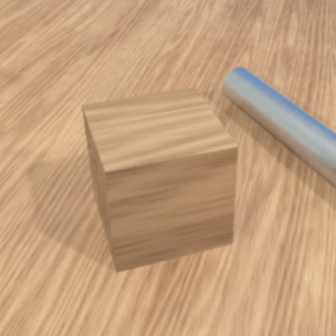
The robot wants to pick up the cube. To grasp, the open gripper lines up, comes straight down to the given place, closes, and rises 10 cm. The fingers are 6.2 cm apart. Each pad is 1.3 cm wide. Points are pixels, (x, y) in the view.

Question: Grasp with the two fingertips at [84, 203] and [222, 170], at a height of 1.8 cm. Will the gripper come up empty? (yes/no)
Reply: no
